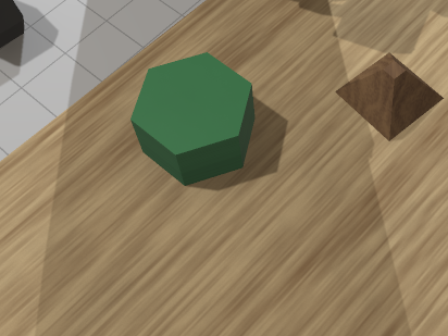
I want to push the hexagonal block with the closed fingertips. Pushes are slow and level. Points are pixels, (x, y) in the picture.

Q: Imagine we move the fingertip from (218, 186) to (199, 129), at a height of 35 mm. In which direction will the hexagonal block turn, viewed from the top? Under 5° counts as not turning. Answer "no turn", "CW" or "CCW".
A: no turn
